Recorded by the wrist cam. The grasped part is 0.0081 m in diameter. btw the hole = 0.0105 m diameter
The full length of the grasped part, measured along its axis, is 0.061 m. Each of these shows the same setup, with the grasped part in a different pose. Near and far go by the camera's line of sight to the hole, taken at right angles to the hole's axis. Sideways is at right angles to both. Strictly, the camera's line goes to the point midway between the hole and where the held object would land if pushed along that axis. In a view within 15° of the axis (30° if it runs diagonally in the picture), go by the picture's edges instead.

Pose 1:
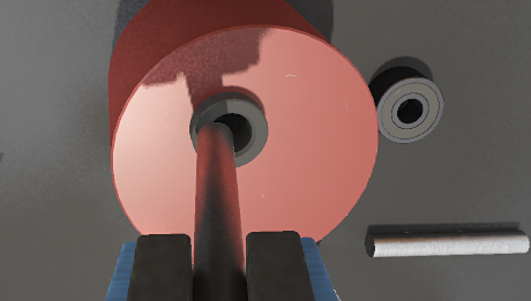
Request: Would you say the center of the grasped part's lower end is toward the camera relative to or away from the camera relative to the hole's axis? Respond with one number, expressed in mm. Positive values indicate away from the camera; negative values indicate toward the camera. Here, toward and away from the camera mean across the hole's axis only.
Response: -2
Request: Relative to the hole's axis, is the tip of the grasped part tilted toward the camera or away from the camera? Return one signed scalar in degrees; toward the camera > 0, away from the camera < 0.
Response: -4.9
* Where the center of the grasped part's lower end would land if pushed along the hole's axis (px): [213, 134]
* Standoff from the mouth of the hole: 2 mm

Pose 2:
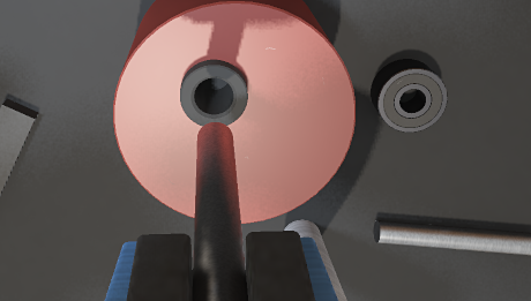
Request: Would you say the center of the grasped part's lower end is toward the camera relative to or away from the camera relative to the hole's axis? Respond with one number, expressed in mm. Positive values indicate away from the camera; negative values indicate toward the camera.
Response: 0
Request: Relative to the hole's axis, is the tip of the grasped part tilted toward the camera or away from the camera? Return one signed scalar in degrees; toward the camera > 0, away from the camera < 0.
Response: 0.0
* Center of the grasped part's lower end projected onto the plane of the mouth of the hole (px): [213, 97]
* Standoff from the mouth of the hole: 24 mm

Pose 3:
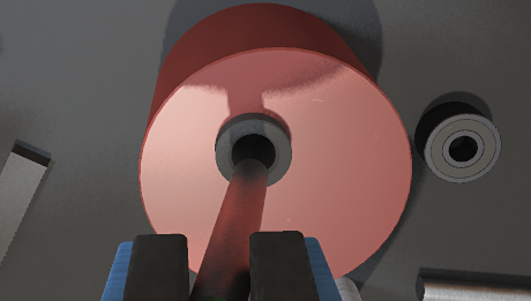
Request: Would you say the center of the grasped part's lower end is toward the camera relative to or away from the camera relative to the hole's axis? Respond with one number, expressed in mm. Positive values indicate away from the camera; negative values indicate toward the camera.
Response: 3
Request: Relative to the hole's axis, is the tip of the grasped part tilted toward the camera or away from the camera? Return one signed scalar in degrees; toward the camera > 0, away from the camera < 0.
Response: -11.0
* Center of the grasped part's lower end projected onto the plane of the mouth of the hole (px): [249, 167]
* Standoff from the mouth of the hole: 4 mm

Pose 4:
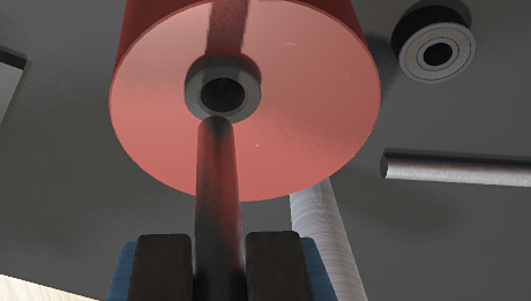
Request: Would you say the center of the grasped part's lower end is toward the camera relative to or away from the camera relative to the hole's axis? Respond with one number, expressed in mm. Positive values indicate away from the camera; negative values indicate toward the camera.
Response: 3
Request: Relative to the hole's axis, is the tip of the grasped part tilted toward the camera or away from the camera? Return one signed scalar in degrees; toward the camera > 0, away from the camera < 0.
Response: -15.5
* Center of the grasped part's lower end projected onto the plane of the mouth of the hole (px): [214, 108]
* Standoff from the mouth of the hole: 8 mm
